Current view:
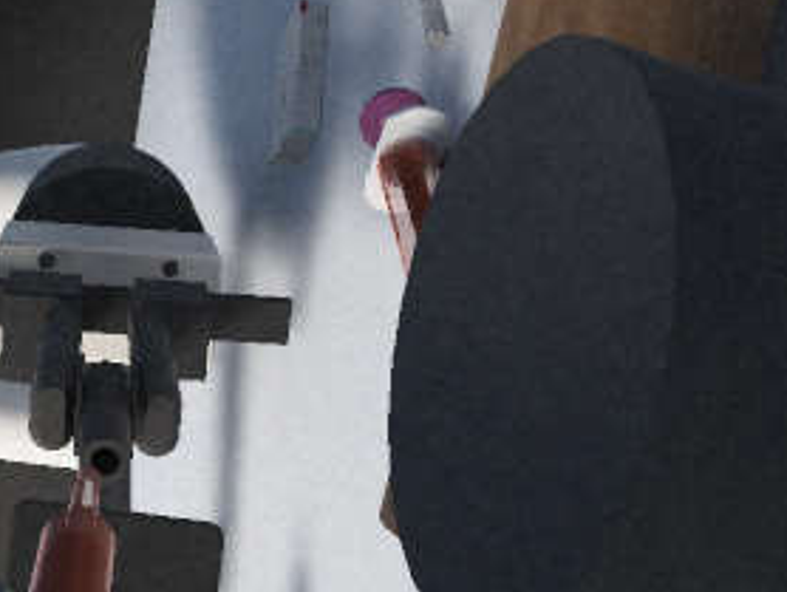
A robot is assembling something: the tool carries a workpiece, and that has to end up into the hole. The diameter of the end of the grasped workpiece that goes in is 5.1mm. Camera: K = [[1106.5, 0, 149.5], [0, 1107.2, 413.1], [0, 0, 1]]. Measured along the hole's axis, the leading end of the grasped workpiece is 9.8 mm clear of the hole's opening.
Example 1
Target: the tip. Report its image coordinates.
[88, 477]
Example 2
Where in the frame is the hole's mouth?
[104, 461]
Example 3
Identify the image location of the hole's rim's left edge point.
[89, 461]
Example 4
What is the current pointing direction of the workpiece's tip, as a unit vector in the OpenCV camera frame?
[0.03, -0.41, 0.91]
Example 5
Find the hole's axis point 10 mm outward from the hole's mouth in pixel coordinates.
[104, 483]
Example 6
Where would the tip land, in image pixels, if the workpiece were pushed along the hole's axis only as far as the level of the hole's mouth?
[89, 455]
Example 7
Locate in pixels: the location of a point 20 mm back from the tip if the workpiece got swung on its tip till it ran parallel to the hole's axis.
[86, 526]
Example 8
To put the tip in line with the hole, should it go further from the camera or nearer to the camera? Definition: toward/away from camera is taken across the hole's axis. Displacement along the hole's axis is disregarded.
further
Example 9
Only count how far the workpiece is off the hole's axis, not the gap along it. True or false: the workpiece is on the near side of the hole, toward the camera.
True
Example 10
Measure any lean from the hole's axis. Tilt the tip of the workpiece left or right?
Left
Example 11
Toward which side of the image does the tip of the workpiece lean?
Right
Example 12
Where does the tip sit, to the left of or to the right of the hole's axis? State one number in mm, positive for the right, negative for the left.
-2.8
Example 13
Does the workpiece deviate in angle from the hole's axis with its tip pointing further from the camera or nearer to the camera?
nearer
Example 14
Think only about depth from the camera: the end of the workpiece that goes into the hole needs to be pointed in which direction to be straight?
Away from the camera
